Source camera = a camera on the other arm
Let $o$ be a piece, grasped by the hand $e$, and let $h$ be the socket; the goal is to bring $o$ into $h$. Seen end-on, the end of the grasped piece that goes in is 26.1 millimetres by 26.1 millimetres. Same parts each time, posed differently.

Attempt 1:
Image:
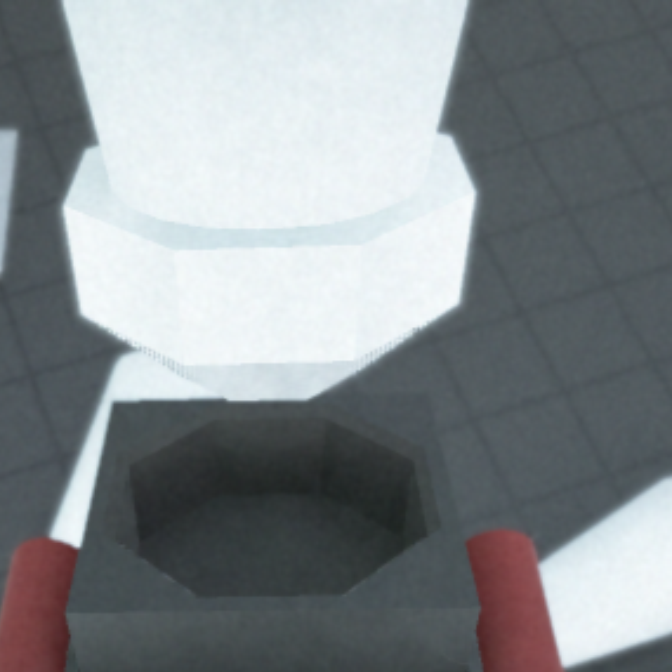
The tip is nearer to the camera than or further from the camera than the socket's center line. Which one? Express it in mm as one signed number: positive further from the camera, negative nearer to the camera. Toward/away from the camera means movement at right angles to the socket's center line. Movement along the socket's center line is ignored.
0.0

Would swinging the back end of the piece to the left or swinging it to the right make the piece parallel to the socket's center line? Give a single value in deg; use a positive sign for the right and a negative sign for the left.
0.0

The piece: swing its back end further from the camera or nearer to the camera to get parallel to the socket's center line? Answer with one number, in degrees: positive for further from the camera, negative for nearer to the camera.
0.0

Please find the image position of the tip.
x=268, y=353

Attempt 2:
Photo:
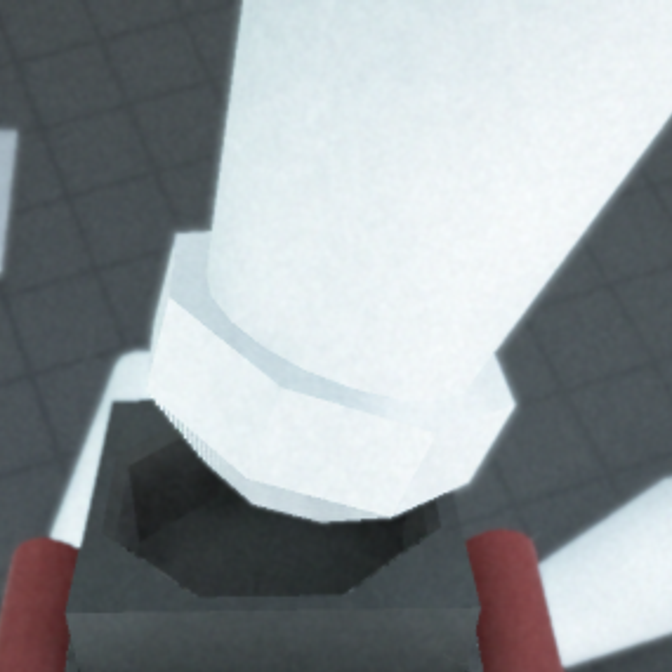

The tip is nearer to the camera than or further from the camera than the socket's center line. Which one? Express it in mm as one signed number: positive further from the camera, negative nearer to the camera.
-1.7

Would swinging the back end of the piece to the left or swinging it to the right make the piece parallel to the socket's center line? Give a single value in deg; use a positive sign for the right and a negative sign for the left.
-19.5

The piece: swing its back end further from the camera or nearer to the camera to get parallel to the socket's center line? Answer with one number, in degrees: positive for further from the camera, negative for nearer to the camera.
-0.7

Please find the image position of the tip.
x=284, y=463

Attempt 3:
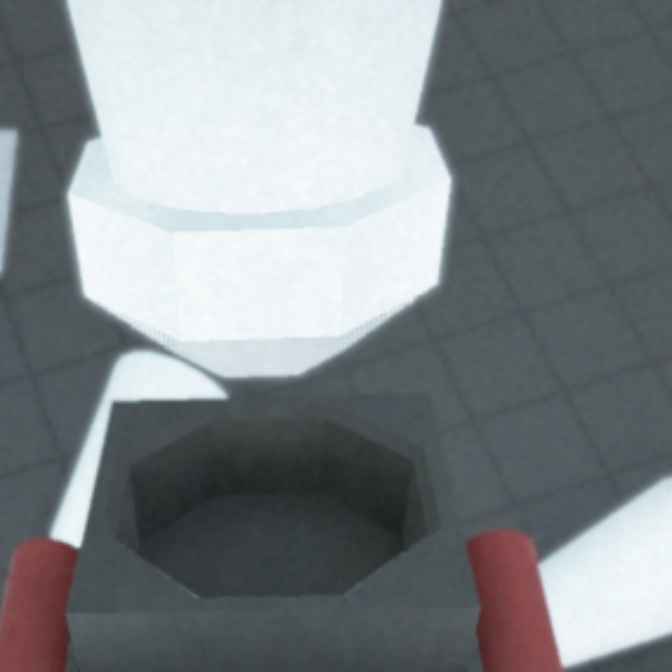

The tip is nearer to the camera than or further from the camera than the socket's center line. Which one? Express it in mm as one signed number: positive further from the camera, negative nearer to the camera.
+5.3

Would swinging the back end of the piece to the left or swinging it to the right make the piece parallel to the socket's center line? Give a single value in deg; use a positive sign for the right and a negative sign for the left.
0.0

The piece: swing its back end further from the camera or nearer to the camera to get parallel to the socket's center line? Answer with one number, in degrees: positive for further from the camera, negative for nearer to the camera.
0.0

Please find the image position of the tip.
x=260, y=334

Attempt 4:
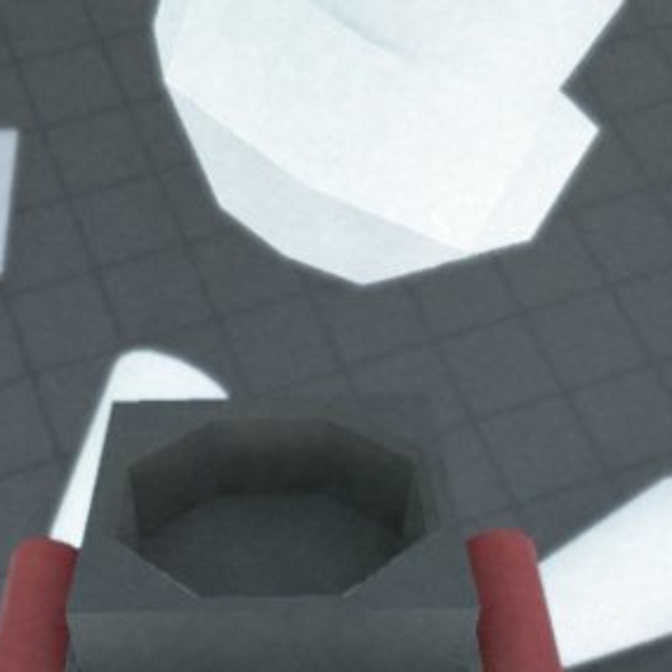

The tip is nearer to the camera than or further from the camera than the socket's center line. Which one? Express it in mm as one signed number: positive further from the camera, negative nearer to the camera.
+0.6

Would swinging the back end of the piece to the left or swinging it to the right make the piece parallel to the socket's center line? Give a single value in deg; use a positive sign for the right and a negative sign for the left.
-24.2

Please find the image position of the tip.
x=307, y=224
